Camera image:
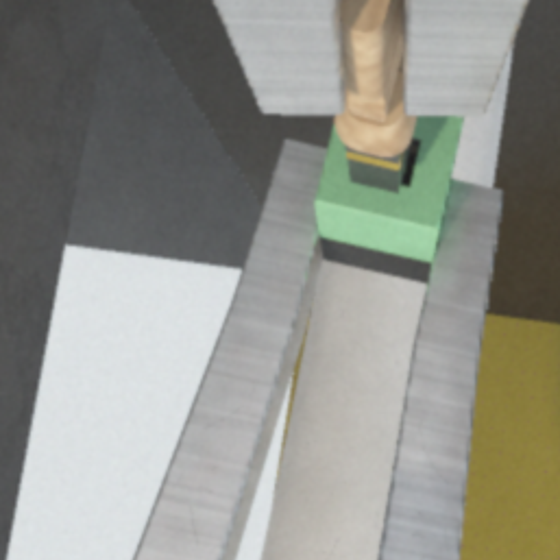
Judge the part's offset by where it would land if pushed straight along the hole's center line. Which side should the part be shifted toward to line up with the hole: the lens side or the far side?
the far side
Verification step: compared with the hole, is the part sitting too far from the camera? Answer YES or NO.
NO
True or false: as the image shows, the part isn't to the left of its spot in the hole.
False
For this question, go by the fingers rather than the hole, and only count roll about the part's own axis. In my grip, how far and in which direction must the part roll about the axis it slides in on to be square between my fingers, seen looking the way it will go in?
14.0° counterclockwise
